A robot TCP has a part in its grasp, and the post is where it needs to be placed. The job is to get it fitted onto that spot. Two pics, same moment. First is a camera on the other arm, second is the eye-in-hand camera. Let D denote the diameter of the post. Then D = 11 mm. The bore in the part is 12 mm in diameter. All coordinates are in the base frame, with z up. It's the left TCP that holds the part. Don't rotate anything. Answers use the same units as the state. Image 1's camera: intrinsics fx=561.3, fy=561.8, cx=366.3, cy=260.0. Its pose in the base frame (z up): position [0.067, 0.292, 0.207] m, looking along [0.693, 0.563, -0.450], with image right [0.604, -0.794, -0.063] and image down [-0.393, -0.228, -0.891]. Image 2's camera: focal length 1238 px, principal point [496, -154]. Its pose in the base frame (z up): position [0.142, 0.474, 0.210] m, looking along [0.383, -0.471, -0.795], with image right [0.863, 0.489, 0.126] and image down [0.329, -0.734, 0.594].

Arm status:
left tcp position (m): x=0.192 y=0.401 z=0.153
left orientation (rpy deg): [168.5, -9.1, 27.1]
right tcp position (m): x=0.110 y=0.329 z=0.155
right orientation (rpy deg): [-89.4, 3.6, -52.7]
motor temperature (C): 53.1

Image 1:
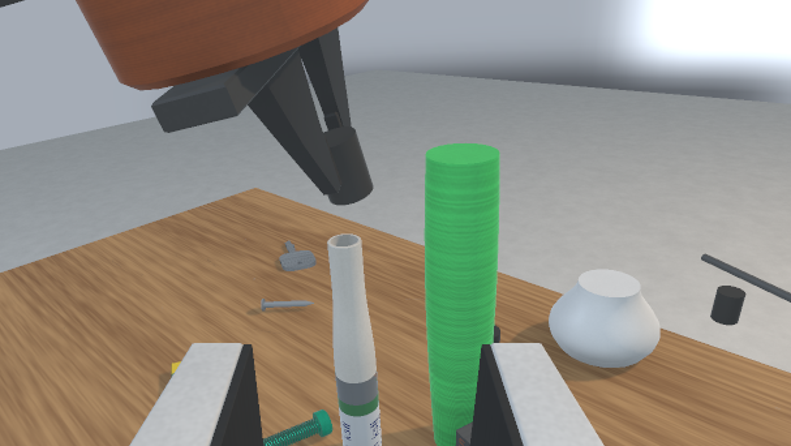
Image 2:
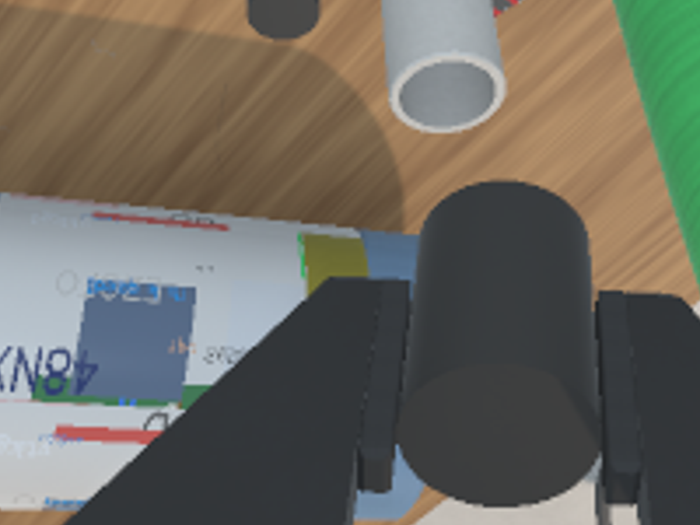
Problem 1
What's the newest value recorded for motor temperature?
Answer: 53.1 C
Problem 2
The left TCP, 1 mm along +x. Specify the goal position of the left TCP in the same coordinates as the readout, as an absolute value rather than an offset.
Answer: x=0.193 y=0.401 z=0.153
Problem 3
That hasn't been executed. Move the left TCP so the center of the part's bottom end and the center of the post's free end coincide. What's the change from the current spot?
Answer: x=-0.004 y=0.001 z=-0.015
